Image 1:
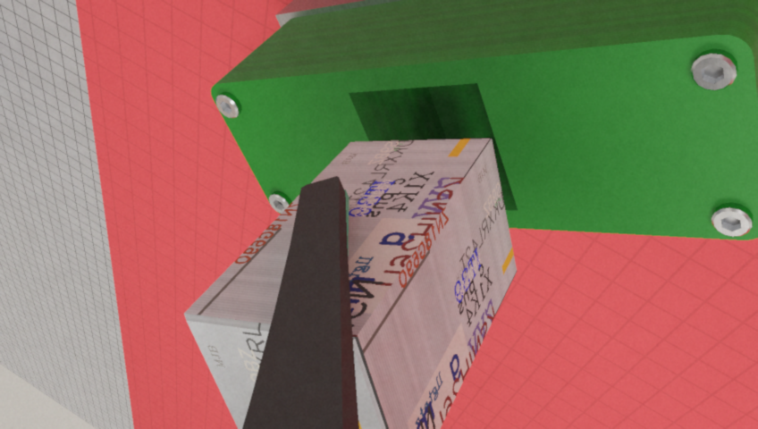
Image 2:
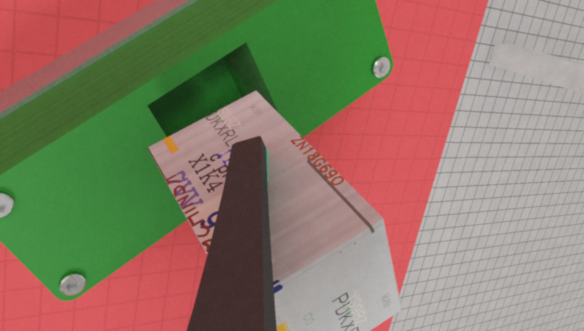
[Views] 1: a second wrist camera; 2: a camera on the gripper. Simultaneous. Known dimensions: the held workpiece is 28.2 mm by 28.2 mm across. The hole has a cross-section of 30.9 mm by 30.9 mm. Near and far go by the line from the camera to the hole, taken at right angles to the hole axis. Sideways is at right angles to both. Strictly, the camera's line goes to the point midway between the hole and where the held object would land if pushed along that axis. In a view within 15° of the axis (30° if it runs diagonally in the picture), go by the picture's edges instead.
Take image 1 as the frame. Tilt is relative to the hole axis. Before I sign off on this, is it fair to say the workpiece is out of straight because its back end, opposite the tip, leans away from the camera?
No
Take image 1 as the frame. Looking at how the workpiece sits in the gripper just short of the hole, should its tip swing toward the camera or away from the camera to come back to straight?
Its tip should swing 9° toward the camera.
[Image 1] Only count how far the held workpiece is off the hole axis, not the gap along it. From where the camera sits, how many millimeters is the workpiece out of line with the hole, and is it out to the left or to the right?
7 mm, to the right
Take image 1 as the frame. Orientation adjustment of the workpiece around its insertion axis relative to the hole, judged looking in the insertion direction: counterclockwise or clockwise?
counterclockwise
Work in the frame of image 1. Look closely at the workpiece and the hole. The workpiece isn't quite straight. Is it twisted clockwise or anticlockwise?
clockwise
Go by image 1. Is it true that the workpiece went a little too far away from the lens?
No
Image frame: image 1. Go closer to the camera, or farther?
Farther.
